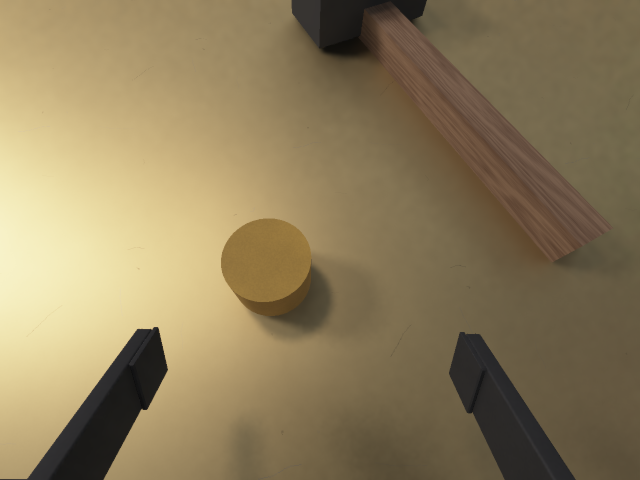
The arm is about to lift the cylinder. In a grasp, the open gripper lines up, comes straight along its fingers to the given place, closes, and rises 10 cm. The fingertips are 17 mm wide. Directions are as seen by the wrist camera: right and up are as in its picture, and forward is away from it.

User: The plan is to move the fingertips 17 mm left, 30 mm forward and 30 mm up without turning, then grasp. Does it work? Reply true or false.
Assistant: false

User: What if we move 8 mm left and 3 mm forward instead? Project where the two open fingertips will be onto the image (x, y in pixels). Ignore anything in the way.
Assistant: (143, 345) and (424, 349)
